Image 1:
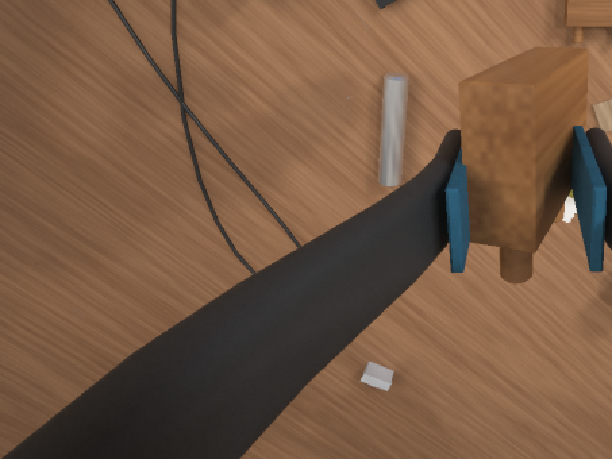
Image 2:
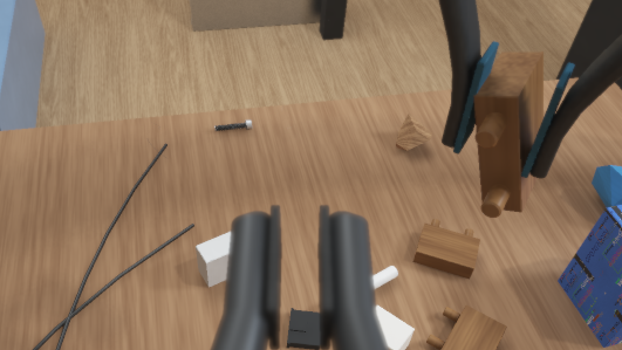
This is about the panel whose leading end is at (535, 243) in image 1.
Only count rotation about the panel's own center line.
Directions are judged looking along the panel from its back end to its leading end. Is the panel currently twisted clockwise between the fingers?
yes

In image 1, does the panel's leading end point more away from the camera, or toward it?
away

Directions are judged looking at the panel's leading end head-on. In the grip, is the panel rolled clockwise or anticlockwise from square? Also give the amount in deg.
anticlockwise, 18.1°
